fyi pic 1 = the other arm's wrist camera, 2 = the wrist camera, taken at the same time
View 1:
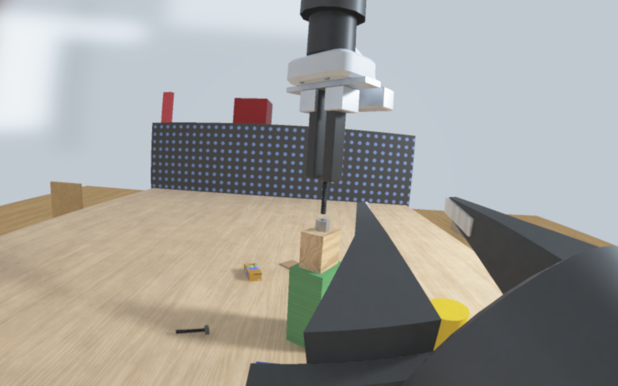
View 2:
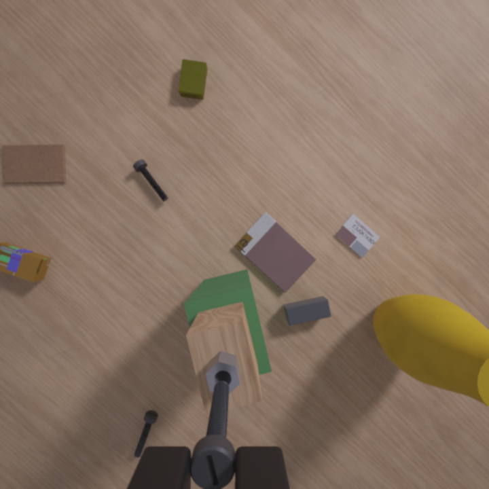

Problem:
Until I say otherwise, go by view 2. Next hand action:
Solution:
It's lined up and straight, so slide it straight in.
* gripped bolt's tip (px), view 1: [323, 213]
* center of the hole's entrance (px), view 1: [322, 219]
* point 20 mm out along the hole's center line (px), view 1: [324, 200]
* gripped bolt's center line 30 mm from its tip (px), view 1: [325, 184]
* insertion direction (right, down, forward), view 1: [-0.06, 0.99, 0.15]
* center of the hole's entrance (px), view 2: [222, 378]
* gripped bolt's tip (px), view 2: [221, 388]
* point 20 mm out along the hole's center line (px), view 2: [219, 408]
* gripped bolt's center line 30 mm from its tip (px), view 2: [215, 444]
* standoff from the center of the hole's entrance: 6.4 mm
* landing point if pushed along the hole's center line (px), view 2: [222, 379]
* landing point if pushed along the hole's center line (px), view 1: [322, 219]
